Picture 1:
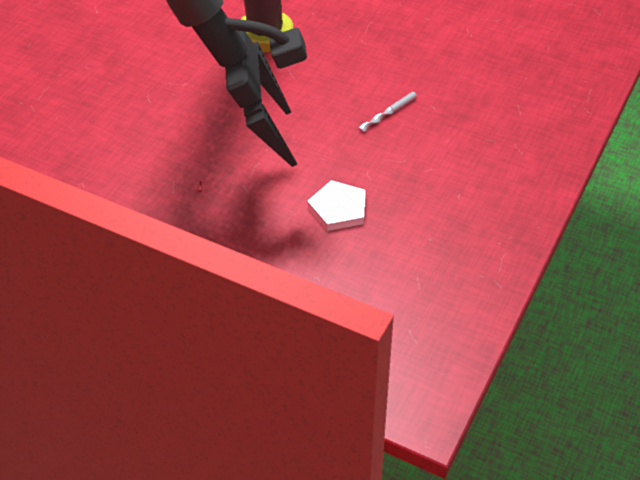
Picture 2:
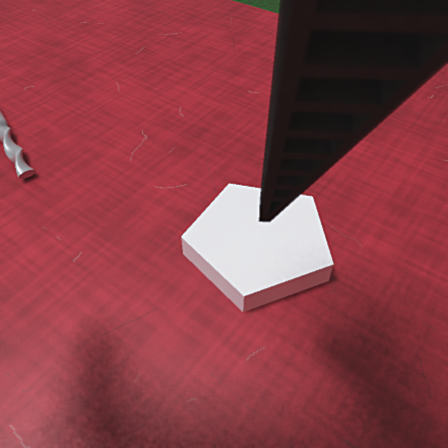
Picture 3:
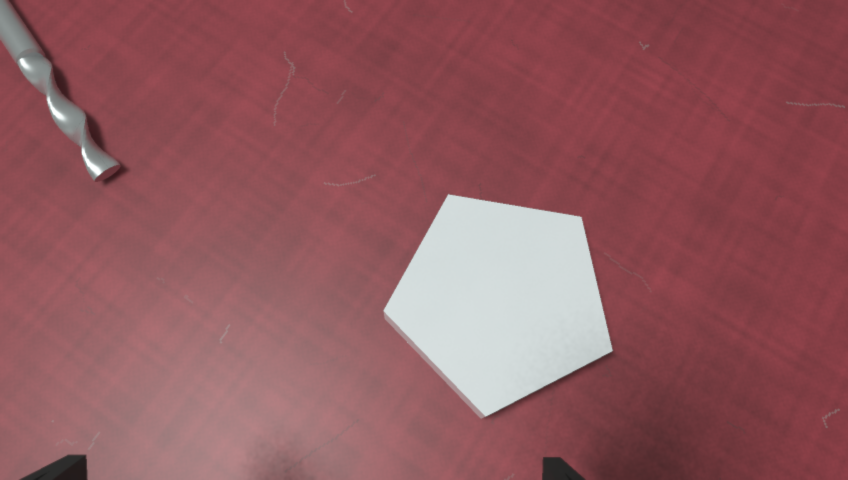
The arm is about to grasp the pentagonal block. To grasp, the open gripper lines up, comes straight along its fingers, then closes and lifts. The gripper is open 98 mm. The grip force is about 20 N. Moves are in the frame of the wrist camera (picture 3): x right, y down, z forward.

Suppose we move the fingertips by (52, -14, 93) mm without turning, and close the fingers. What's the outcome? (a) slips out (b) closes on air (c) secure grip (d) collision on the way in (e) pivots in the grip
c

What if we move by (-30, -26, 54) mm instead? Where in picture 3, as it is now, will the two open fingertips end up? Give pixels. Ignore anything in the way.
(77, 319) and (408, 322)

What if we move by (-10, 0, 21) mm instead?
(90, 441) and (486, 444)
